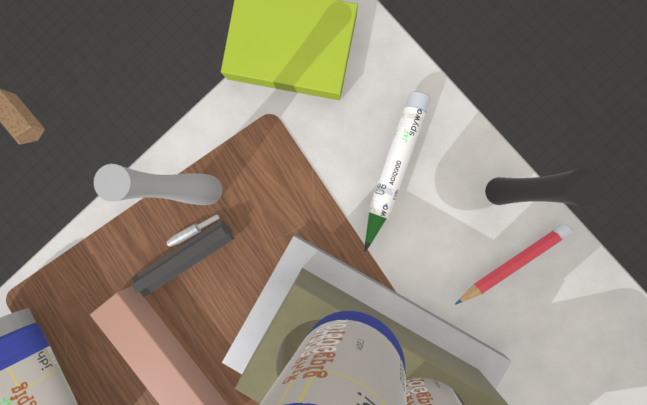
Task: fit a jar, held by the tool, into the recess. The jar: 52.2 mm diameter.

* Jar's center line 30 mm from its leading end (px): (343, 393)
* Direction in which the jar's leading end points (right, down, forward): [0.22, -0.01, 0.98]
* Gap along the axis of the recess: 28 mm
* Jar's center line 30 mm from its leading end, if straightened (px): (356, 394)
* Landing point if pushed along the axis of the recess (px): (350, 337)
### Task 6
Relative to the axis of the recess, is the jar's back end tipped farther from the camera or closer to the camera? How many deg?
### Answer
0 degrees
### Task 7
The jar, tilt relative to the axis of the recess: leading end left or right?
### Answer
Right
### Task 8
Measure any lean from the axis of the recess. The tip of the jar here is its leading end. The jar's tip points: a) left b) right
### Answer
b
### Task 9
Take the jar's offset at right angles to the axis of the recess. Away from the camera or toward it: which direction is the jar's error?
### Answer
Toward the camera.
